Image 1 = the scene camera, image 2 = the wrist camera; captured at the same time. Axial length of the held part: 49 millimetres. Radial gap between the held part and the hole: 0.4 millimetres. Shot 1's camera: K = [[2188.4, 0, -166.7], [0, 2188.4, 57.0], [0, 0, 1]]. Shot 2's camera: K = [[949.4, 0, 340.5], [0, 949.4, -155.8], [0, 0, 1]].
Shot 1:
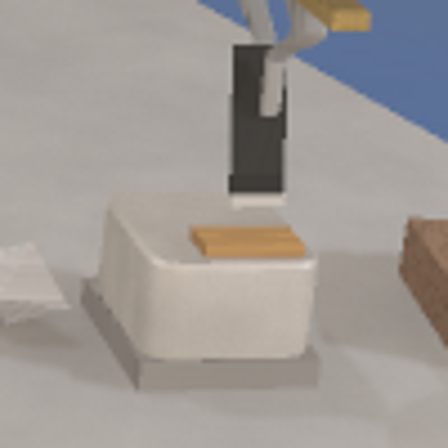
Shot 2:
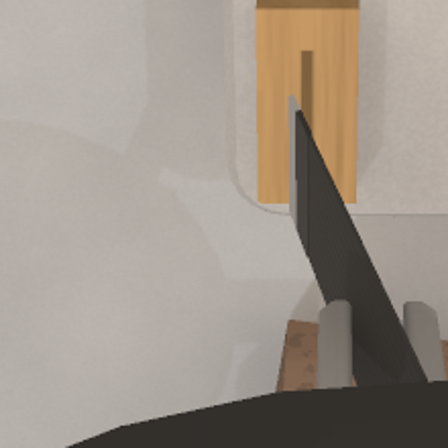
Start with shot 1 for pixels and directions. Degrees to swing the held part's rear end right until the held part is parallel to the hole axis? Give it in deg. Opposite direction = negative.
6.3

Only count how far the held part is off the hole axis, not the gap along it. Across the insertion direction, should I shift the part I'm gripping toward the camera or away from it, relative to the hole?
I should shift it away from the camera.

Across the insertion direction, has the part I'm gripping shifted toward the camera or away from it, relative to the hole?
It has shifted toward the camera.

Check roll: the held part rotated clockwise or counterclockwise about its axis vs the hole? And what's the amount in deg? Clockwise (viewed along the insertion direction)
0.0 deg

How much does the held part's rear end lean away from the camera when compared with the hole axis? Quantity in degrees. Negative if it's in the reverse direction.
14.8

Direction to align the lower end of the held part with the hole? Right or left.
Left

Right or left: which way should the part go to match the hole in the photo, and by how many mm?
Left, 1.4 mm
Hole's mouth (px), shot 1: [247, 235]
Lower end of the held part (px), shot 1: [256, 206]
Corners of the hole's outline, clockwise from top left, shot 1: [218, 235], [274, 234], [276, 236], [220, 237]
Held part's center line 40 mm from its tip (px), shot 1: [259, 75]
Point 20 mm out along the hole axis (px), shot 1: [256, 175]
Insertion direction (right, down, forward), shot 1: [-0.07, 0.94, 0.32]
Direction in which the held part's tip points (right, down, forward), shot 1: [-0.02, 1.00, 0.06]
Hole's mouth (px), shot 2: [307, 109]
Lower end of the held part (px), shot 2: [291, 153]
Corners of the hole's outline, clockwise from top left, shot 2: [302, 51], [312, 51], [312, 164], [302, 164]
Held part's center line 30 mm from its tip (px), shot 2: [357, 309]
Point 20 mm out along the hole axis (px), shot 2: [302, 192]
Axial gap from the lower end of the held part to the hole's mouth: 10.3 mm
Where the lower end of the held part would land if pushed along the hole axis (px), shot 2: [294, 113]
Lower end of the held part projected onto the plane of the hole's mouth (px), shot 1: [252, 238]
